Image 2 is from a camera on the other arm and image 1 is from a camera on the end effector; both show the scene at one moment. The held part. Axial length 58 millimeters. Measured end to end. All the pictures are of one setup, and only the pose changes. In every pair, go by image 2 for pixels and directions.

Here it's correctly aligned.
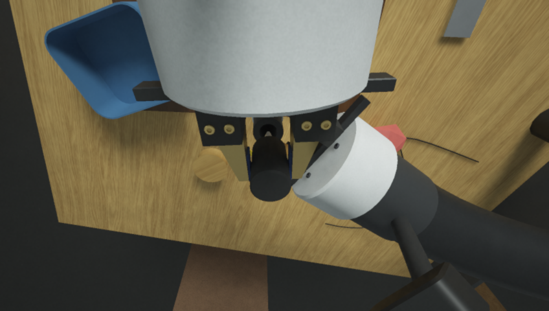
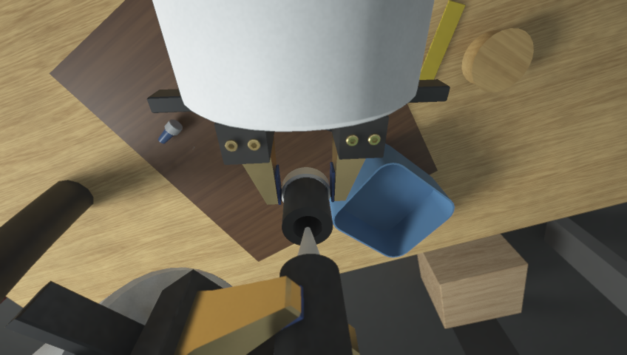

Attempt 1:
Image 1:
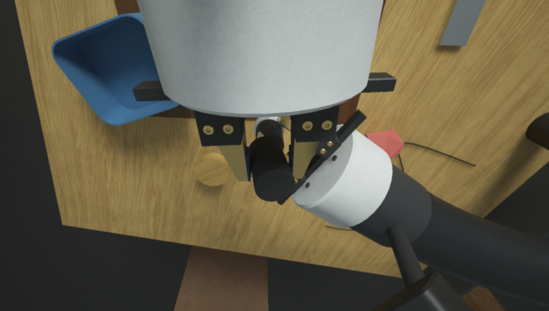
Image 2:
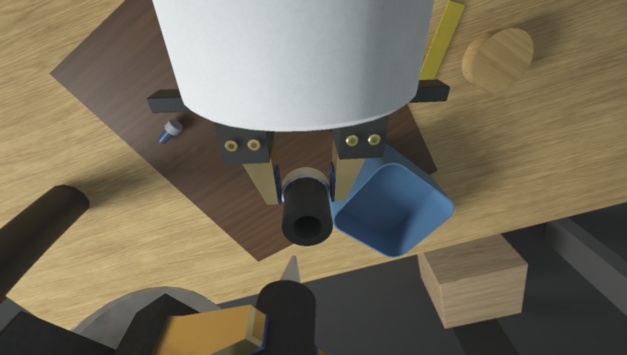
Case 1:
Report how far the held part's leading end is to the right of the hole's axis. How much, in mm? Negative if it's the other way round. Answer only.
-6.0
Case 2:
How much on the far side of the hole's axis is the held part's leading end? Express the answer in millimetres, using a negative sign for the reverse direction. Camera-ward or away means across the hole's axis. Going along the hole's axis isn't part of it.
13.4
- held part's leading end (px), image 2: x=293, y=257
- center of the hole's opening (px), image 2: x=307, y=227

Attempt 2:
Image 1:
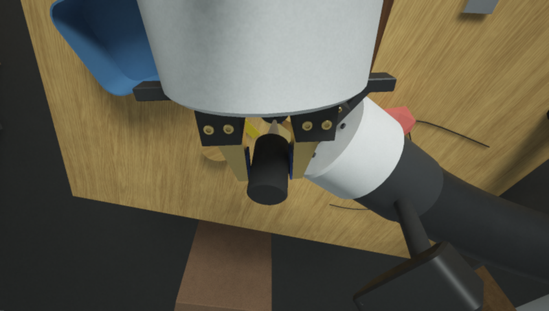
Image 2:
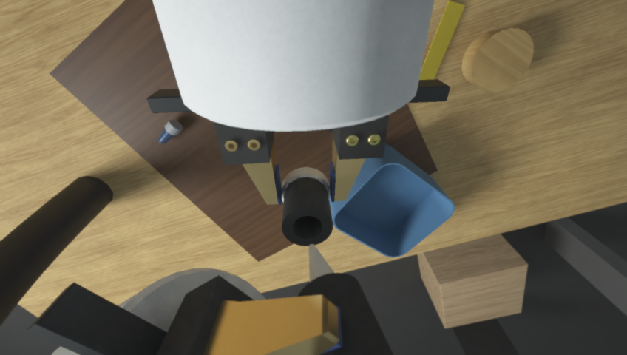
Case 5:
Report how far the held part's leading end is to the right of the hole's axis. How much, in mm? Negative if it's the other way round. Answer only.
1.3
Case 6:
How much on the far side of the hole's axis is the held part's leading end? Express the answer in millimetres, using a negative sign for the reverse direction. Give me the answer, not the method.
-1.0
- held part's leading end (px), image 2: x=311, y=246
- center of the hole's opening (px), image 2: x=307, y=227
